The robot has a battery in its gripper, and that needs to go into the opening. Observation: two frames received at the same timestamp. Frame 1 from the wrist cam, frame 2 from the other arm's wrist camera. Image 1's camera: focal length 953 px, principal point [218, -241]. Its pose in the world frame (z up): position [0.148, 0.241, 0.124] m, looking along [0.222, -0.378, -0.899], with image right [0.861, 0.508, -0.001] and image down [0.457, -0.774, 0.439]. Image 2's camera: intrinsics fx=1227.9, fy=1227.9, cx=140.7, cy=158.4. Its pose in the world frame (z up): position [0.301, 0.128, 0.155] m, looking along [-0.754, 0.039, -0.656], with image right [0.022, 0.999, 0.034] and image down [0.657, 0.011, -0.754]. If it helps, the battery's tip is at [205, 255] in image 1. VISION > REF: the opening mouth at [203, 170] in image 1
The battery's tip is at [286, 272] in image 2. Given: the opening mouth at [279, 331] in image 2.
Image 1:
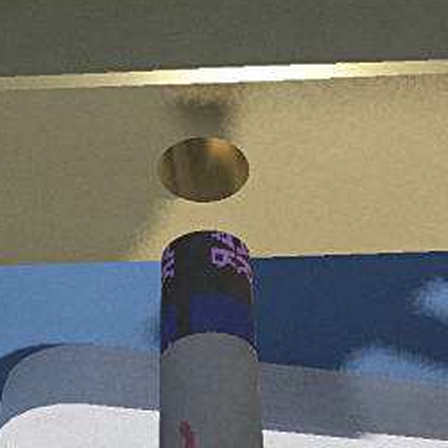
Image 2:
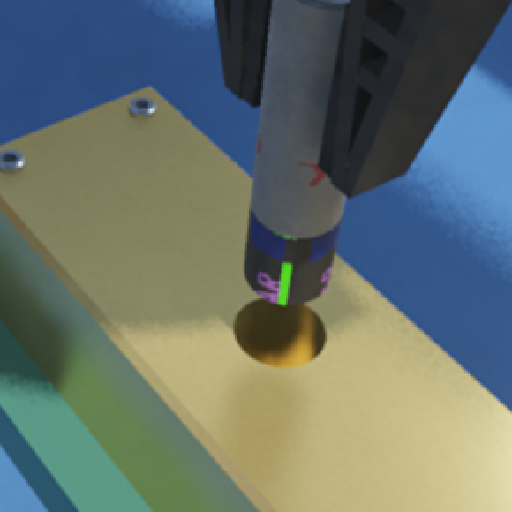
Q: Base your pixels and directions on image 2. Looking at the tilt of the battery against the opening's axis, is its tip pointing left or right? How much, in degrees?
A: 0.4 degrees right
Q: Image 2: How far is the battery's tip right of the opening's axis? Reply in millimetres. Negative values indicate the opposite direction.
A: -0.3
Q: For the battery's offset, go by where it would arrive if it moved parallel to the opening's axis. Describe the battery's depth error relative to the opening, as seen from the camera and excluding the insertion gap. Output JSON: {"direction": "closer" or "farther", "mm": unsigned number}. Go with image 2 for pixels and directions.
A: {"direction": "closer", "mm": 0.9}
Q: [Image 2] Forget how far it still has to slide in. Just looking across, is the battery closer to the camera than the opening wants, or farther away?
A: closer
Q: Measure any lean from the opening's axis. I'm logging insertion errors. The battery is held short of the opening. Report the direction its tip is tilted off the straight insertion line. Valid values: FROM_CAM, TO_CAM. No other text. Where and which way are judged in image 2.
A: FROM_CAM
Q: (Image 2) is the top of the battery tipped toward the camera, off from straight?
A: yes
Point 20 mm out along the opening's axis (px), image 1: [200, 320]
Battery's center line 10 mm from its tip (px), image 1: [208, 341]
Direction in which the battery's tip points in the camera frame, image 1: [-0.04, -0.48, 0.88]
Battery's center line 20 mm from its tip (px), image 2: [304, 153]
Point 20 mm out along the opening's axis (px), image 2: [298, 217]
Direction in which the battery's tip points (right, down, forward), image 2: [-0.01, 0.71, 0.70]
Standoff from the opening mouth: 11.5 mm
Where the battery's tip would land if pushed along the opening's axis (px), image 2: [276, 336]
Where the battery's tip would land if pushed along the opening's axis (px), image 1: [206, 175]
